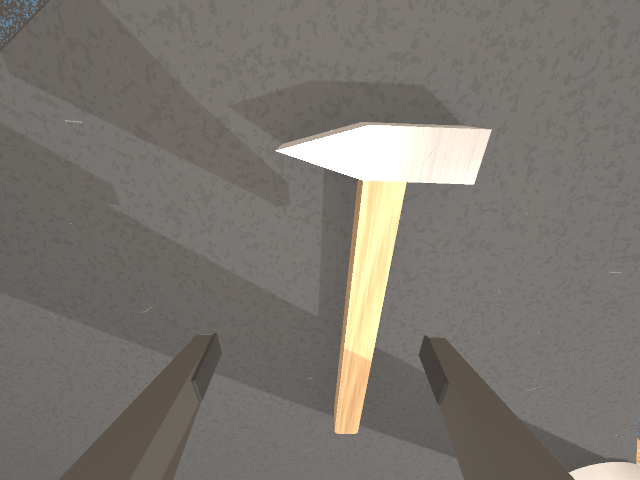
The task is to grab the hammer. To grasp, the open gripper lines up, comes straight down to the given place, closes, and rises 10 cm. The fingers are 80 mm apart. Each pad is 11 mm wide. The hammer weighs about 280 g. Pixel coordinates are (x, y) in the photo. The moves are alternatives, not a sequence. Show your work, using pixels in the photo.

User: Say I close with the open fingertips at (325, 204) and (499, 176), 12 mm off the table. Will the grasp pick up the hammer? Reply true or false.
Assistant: Way in: clear.
The fingers overlap it by 9 mm from their tips.
Width at the pads: 49 mm
Once gripped, the pads press on it about 10° from head-on.
Weight: about 280 g
Center of mass: (385, 188), 12 mm horizontally from the middle of where it's gripped
The pads can hold that.
Answer: true

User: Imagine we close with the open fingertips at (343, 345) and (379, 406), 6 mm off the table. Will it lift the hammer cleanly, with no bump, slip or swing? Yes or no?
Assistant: Way in: a finger hits the hammer at (342, 357).
Answer: No

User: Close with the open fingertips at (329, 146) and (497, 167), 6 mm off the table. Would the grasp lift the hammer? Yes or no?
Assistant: Way in: a finger hits the hammer at (332, 137).
Answer: No

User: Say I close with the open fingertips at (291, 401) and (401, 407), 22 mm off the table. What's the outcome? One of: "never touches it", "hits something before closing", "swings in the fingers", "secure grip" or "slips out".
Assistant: Way in: clear.
Between the pads: nothing. They close 5 mm short of it.
Answer: never touches it

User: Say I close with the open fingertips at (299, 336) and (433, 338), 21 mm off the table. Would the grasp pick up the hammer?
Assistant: Way in: clear.
Between the pads: nothing. They close 5 mm short of it.
Answer: No

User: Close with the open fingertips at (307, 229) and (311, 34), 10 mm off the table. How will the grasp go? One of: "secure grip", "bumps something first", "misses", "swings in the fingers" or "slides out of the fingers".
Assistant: Way in: clear.
The fingers overlap it by 11 mm from their tips.
Width at the pads: 10 mm
Once gripped, the pads press on it about 15° from head-on.
Weight: about 280 g
Center of mass: (385, 188), 40 mm horizontally from the middle of where it's gripped
The pads can hold that.
Answer: secure grip
